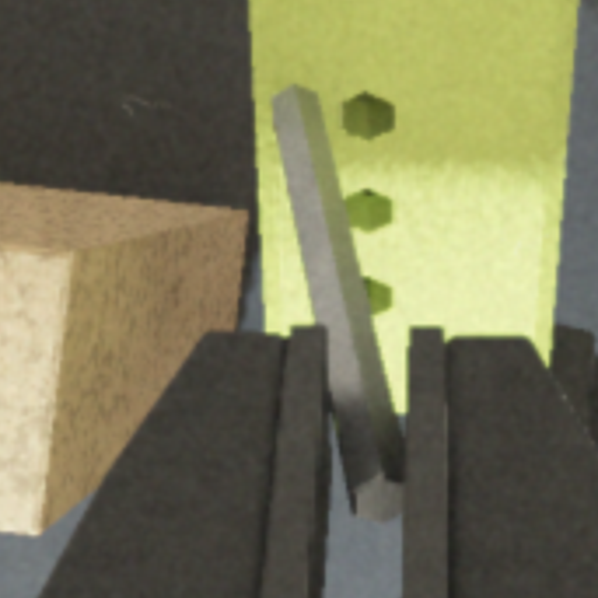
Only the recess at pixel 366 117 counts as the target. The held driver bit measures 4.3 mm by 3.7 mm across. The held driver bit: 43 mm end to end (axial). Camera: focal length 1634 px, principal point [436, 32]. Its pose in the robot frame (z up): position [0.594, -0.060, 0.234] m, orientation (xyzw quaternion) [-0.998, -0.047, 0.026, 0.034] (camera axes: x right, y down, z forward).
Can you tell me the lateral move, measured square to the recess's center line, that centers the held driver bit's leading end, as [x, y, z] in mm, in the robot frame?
[5.8, -1.0, -1.5]
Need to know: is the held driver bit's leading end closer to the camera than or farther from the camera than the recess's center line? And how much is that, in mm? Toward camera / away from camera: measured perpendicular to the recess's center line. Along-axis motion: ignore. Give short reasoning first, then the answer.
Leading end at [294, 104], recess at [366, 117]
Gap along the axis ≈ 0.8 mm
Pushed straight in, it lands at [295, 98]
Its miss has a component of 13.4 px closer to the camera
Scale that way ≈ 9.84 px/mm
Offset = 13.4 / 9.84 = 1.4 mm
=> 1.4 mm closer
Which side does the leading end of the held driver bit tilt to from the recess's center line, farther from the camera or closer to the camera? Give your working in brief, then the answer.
If it were straight, the held driver bit would be seen about 37° from end-on
It's seen about 35° from end-on
Its rear end leans 37 - 35 = 2° closer to the camera, so its leading end points farther from the camera
=> farther
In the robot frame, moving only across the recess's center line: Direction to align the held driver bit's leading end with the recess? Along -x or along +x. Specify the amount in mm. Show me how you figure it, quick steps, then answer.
Move right ≈ 6.0 mm, along [0.99, 0.01, -0.11]
Move farther from the camera ≈ 1.4 mm, along [-0.06, -0.79, -0.61]
x: 6.0 × 0.99 + 1.4 × -0.06 = 5.9 mm
=> 5.9 mm +x
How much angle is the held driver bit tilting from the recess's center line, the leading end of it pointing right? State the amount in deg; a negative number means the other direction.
-11
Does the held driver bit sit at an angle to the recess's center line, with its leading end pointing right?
no
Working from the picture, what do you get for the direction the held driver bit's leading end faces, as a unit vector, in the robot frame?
[-0.29, 0.55, -0.78]
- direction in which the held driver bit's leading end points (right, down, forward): [-0.20, -0.52, 0.83]
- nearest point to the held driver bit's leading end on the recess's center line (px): [366, 123]
